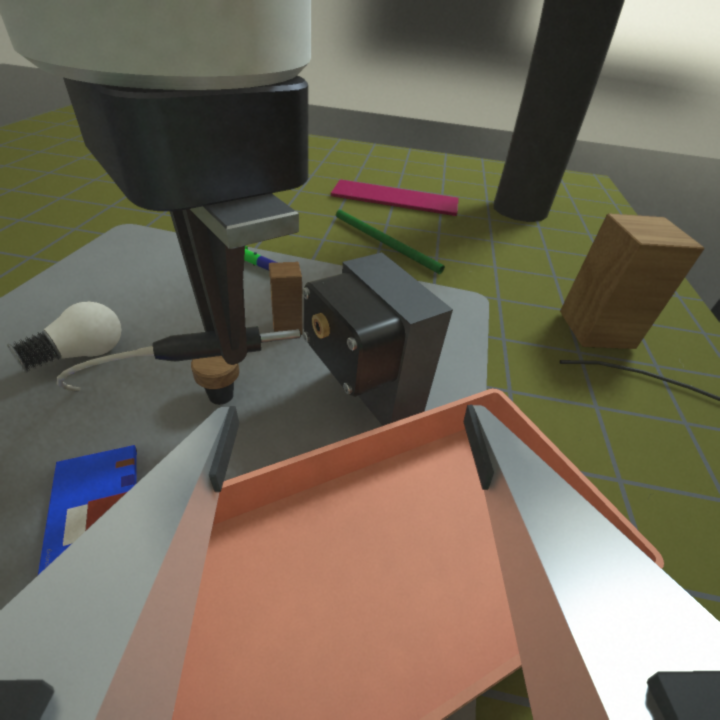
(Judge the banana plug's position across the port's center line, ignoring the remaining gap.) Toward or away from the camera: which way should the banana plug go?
Toward the camera

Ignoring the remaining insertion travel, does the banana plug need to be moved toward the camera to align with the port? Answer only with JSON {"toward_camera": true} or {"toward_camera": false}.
{"toward_camera": true}

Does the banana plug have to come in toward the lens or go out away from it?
in

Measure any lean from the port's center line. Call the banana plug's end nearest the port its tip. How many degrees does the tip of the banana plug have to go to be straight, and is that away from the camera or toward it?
10°, away from the camera

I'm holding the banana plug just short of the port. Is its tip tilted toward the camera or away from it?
Toward the camera.

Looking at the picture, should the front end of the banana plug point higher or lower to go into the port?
higher

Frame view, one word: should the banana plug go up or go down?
up

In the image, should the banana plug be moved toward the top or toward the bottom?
Top
